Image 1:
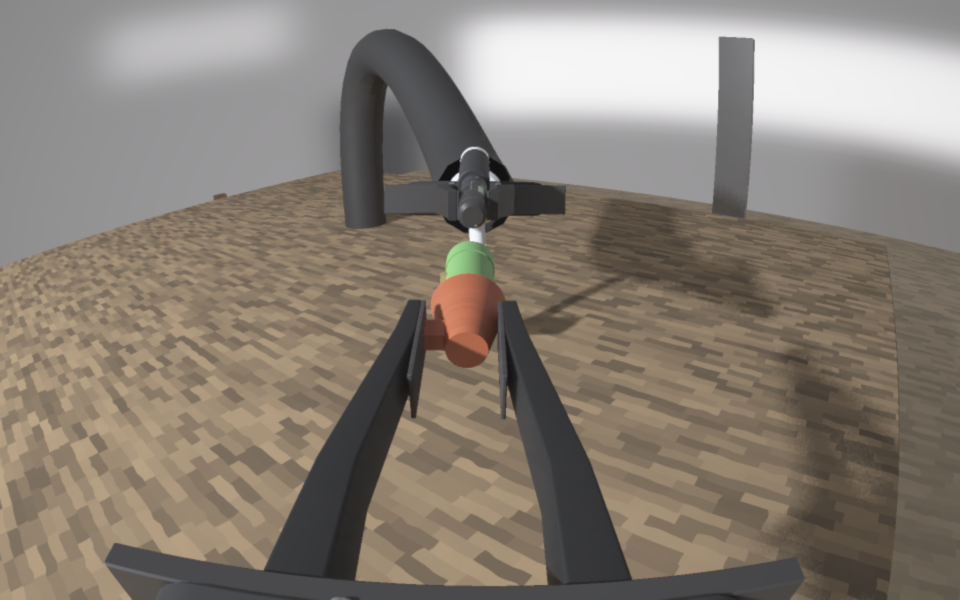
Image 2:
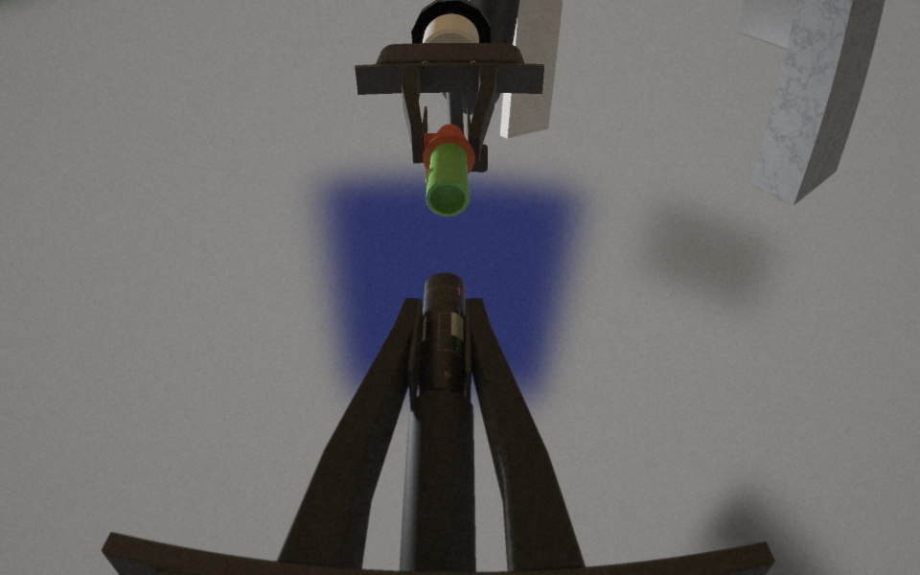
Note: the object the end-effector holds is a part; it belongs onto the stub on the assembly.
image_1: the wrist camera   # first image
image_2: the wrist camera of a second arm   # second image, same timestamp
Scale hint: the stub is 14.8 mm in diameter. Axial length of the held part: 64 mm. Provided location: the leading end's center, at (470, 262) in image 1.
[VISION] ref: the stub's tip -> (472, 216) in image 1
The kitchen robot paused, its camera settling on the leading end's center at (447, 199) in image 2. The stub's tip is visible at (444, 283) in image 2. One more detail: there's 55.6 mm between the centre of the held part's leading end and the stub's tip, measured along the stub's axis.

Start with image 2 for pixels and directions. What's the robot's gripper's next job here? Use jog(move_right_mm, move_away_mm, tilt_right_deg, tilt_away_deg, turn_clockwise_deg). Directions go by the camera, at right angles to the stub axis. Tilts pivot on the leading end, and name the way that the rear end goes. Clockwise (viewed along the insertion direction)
jog(0.0, 0.0, 0, 0, 0)
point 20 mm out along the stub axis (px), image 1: (471, 230)
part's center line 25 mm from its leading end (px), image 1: (469, 291)
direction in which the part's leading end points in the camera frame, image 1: [0.00, -0.48, 0.88]
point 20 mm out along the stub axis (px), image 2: (445, 249)
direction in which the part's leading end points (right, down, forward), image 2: [0.00, 0.69, -0.72]
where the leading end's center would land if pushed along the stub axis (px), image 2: (444, 283)
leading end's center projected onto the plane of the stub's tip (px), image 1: (472, 216)
